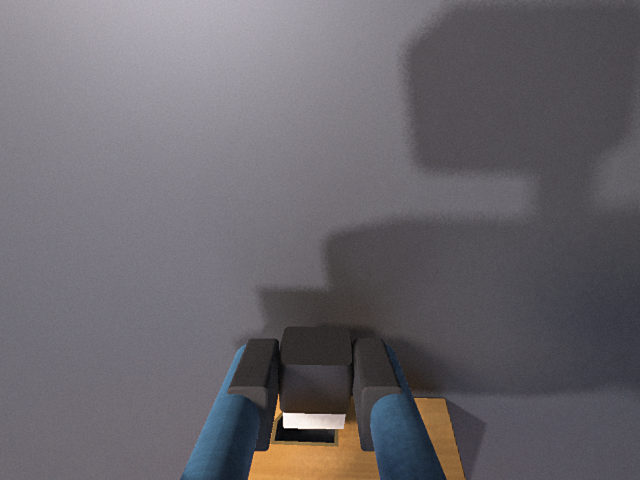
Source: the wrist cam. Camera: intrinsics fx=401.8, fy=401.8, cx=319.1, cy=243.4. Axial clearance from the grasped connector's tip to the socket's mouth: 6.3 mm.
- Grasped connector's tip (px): (313, 411)
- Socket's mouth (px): (305, 425)
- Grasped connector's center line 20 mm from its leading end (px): (315, 376)
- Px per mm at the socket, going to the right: 3.0
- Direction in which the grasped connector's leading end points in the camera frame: [-0.03, 0.78, 0.62]
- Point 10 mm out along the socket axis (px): (304, 405)
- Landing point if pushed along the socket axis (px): (314, 424)

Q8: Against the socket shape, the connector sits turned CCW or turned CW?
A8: CCW

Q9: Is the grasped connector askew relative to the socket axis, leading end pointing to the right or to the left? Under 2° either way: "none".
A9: Left

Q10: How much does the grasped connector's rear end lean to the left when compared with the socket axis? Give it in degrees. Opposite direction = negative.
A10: -3

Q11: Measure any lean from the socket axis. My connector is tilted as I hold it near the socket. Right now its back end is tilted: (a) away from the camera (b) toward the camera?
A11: b

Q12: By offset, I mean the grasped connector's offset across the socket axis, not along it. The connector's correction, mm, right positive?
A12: -2.9 mm

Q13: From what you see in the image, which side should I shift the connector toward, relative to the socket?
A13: The left

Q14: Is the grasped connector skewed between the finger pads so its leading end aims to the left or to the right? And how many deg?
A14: 2° left
